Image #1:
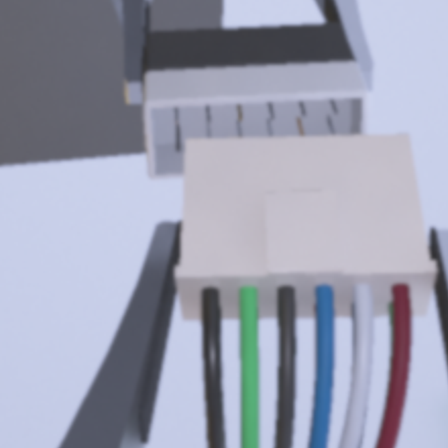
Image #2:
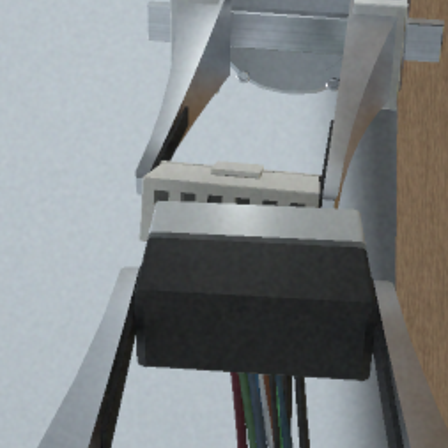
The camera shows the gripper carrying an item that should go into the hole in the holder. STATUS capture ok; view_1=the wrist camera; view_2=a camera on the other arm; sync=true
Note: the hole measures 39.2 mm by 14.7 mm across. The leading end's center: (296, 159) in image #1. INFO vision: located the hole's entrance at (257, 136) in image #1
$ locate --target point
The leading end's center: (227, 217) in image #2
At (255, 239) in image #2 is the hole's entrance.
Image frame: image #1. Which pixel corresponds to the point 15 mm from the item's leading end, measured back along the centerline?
(300, 232)

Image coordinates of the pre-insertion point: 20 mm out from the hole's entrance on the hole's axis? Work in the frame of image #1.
(267, 200)

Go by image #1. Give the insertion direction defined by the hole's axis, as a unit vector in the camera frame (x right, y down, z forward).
[-0.05, -0.42, 0.90]

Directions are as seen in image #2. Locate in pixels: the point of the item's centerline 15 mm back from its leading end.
(233, 205)

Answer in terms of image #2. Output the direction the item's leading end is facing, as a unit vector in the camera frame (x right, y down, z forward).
[-0.16, 0.03, -0.99]

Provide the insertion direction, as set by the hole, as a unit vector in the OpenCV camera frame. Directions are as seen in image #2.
[-0.11, 0.40, -0.91]

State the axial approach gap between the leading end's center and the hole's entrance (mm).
7.9

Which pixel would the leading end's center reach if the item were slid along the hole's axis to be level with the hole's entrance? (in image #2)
(225, 238)

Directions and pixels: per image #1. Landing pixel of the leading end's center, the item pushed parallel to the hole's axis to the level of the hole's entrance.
(291, 135)

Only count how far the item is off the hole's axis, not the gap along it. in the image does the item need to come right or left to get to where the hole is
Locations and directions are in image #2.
right

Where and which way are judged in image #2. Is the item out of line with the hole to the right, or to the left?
left

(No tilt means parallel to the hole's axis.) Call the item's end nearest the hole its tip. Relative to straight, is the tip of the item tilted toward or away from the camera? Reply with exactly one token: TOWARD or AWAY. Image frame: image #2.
TOWARD

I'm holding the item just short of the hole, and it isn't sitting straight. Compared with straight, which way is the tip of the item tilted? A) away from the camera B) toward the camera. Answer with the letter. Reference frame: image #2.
B

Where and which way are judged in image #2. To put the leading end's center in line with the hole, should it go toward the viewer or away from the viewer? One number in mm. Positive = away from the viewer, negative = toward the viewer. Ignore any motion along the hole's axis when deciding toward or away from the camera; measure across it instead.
-0.3

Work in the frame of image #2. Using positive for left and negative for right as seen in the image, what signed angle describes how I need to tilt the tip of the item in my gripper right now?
-4°

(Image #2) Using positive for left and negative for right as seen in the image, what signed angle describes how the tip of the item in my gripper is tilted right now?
4°

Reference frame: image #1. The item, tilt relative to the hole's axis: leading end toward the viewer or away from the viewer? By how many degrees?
21 deg toward

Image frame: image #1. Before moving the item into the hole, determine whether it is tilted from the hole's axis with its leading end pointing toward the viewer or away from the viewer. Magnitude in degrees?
21 deg toward
